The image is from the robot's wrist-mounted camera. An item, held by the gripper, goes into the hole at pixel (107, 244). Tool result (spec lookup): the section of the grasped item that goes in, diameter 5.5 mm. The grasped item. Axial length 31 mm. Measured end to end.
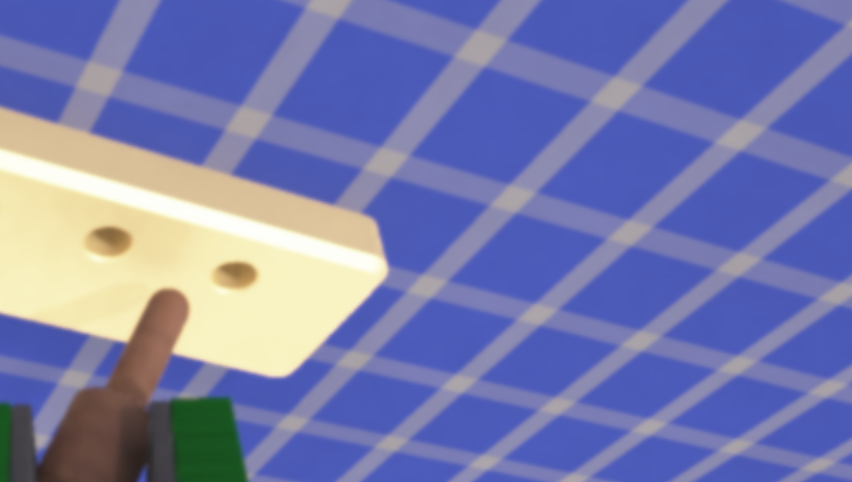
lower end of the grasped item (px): (176, 293)
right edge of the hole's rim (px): (132, 242)
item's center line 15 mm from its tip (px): (130, 387)
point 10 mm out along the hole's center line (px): (110, 309)
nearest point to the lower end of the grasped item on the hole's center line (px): (108, 260)
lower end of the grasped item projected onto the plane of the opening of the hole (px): (174, 276)
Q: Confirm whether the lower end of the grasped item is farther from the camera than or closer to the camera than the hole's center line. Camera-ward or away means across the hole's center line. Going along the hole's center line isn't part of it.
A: farther
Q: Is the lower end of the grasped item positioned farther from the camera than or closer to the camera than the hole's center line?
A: farther
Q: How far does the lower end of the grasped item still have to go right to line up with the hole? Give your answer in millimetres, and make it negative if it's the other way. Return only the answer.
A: -8
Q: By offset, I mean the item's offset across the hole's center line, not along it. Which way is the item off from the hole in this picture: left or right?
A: right
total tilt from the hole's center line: 25 deg
